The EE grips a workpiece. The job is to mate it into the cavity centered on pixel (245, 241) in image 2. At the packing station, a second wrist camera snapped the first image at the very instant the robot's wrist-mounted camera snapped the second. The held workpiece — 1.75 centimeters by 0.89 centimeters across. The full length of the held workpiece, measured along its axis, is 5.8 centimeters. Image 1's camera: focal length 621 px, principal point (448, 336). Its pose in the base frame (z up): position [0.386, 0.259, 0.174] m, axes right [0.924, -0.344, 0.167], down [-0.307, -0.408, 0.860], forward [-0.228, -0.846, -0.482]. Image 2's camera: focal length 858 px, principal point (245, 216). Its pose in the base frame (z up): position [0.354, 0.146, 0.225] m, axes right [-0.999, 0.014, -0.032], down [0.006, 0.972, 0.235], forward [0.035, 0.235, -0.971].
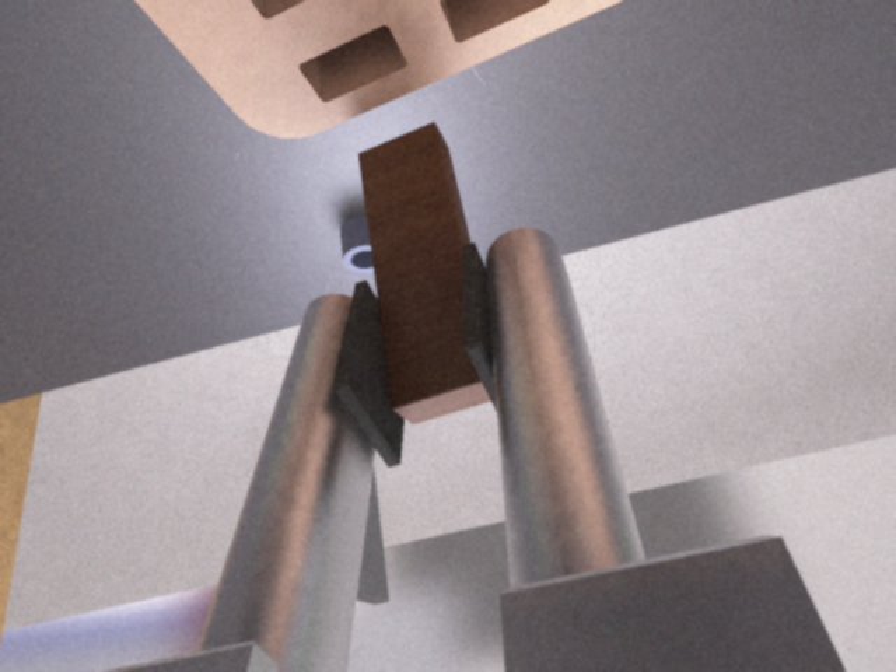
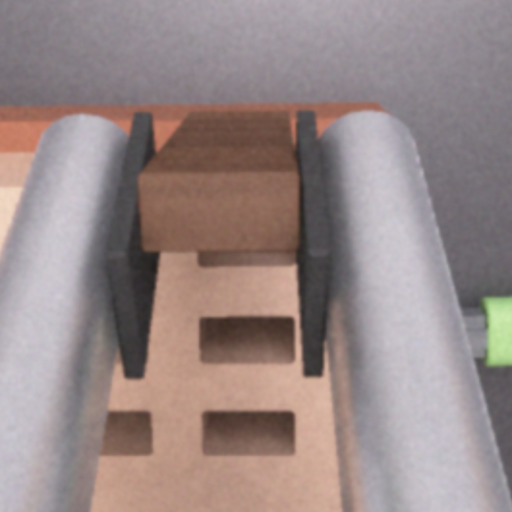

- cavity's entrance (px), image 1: (353, 65)
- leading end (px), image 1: (403, 151)
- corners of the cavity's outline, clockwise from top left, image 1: (296, 65), (387, 23), (408, 65), (323, 104)
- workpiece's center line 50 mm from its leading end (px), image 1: (442, 361)
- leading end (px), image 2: (239, 136)
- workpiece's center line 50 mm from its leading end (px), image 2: (222, 197)
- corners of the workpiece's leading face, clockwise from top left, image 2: (188, 111), (289, 110), (289, 161), (189, 162)
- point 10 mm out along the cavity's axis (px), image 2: (244, 257)
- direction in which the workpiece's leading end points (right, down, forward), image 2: [0.03, -0.24, 0.97]
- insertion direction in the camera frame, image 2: [0.03, -0.24, 0.97]
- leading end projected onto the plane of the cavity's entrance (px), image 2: (240, 133)
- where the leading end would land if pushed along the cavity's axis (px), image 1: (401, 137)
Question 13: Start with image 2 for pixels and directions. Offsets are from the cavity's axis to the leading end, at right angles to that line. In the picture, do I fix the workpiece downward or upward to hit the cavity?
Fix it downward in the picture.
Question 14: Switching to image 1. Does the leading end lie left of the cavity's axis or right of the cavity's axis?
right
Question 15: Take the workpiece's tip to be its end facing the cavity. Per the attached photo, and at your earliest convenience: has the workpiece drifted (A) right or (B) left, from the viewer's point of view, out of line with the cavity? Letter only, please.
A
